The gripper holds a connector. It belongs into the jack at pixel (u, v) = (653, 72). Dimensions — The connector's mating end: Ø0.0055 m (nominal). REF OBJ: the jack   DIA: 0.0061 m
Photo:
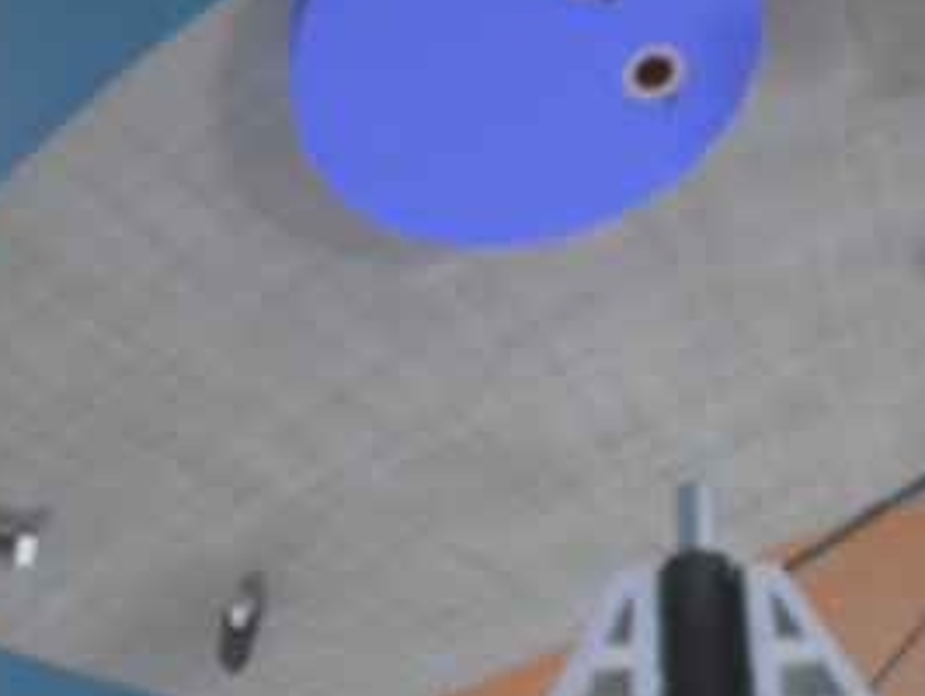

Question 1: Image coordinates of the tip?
[694, 484]

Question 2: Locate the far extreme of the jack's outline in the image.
[660, 88]

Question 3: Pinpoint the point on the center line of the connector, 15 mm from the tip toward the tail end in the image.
[698, 588]

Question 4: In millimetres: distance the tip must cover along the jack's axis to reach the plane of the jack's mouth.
43 mm

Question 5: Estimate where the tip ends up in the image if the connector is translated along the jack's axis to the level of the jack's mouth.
[606, 272]

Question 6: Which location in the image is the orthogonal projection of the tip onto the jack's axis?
[777, 284]

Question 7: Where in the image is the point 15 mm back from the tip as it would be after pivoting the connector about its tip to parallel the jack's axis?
[731, 576]

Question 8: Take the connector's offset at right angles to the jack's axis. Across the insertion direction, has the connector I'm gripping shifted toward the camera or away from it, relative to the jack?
It has shifted away from the camera.

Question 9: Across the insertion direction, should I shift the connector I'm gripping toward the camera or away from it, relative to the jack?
I should shift it toward the camera.

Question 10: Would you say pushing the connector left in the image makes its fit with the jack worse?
Yes

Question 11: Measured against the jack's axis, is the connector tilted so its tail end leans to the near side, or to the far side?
far side

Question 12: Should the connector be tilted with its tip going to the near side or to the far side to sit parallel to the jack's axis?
far side
